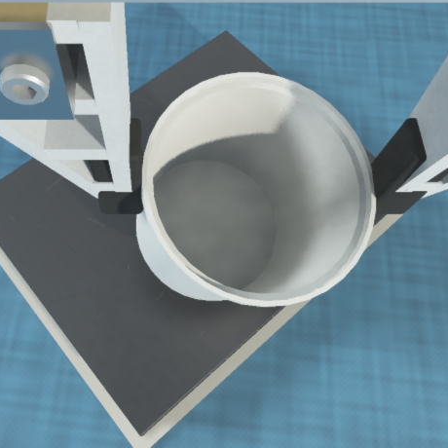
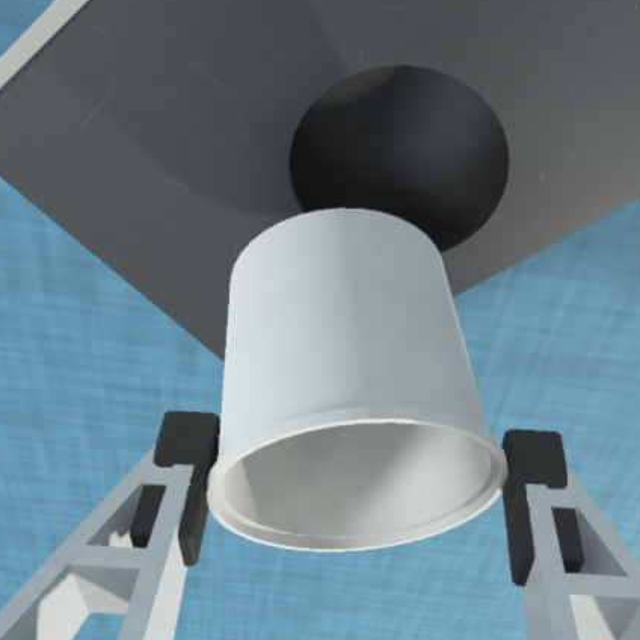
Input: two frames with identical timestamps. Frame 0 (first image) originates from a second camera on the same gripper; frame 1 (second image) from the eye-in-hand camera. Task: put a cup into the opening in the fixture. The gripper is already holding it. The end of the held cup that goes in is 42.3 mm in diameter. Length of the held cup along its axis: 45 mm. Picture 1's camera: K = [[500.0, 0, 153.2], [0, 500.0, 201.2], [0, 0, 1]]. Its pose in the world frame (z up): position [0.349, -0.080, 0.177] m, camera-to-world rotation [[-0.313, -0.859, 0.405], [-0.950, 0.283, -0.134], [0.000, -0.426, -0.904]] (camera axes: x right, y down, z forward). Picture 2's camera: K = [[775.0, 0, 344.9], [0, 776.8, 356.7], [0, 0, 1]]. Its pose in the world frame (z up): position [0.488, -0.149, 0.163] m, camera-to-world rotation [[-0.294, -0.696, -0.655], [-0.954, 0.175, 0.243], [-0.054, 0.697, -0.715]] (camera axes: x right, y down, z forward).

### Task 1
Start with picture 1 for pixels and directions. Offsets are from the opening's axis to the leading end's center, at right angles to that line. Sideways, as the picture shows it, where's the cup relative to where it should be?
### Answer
Too far left
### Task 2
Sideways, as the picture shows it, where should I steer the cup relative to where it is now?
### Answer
Further right
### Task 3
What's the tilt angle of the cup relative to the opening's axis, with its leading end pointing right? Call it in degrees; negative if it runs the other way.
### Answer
-11
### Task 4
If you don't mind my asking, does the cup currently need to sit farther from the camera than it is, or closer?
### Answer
farther
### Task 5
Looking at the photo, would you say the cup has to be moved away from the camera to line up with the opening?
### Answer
Yes
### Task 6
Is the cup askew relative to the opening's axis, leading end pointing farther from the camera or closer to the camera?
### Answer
farther
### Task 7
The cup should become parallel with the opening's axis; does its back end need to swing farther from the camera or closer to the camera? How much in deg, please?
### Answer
farther, 8°
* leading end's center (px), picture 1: (208, 226)
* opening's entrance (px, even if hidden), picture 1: (233, 208)
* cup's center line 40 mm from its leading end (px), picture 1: (253, 189)
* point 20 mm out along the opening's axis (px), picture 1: (242, 180)
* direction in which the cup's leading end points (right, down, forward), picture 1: [-0.14, 0.25, 0.96]
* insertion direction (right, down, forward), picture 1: [0.00, 0.43, 0.90]
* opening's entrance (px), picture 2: (398, 172)
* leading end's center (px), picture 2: (337, 286)
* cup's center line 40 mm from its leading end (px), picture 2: (355, 466)
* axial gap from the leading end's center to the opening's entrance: 19.2 mm
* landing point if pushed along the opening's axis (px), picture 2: (343, 230)
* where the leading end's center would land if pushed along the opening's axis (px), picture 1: (202, 249)
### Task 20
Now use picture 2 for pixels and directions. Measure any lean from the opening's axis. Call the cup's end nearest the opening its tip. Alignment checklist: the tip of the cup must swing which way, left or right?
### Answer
right
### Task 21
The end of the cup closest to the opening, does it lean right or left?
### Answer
It leans left.
